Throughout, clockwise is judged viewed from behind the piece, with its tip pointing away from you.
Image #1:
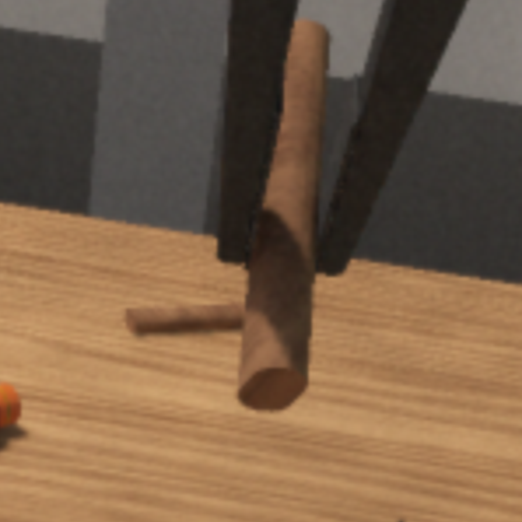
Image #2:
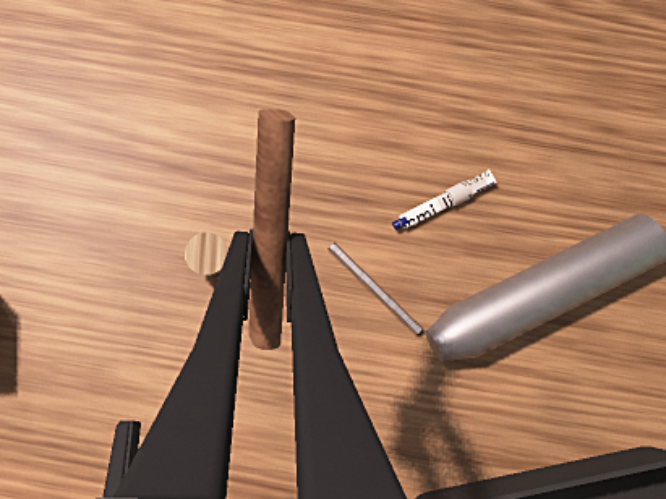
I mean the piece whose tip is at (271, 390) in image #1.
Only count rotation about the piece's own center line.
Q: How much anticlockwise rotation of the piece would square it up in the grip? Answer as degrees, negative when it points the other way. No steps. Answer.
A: -16
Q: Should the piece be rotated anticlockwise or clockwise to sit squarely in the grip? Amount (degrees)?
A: clockwise, 16°
